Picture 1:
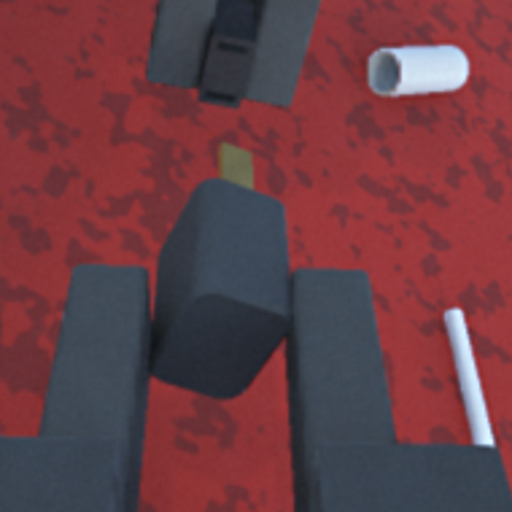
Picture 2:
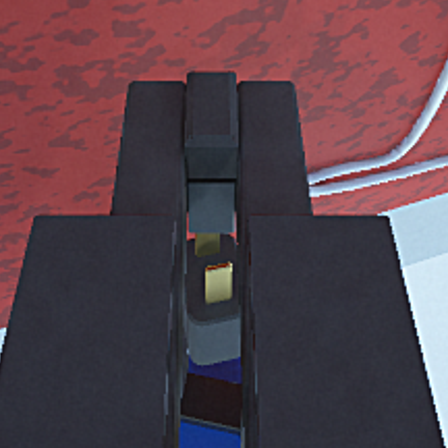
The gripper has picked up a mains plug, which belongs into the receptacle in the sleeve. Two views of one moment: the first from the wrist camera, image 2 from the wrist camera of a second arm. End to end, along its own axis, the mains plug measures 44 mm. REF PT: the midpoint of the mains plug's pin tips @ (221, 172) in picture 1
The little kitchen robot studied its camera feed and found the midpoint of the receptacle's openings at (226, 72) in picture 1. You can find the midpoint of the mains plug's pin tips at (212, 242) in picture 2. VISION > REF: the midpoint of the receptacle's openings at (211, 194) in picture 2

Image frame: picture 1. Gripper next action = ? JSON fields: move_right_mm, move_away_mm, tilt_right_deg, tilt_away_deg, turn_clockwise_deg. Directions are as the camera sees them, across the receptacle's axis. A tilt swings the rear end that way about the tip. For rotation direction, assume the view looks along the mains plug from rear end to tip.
{"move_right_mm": 0.6, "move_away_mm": -4.7, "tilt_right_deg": 0, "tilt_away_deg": 0, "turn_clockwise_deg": -12}

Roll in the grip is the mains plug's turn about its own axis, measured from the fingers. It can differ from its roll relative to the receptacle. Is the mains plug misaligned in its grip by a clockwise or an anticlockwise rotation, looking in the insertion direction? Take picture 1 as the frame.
Clockwise

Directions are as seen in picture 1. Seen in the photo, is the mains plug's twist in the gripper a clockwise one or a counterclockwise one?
It's a clockwise twist.
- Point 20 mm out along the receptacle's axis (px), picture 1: (225, 125)
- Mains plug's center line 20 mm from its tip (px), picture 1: (220, 242)
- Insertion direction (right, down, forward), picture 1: [0.01, -0.58, 0.82]
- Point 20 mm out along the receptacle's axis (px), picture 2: (211, 241)
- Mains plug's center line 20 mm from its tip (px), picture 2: (212, 280)
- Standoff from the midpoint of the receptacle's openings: 29.5 mm
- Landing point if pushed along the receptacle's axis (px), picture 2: (213, 175)
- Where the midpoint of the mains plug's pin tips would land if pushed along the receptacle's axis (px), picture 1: (223, 91)

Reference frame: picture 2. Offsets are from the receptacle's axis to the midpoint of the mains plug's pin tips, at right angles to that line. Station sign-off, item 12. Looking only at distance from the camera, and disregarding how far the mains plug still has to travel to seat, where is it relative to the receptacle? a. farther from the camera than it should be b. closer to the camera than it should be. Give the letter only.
a
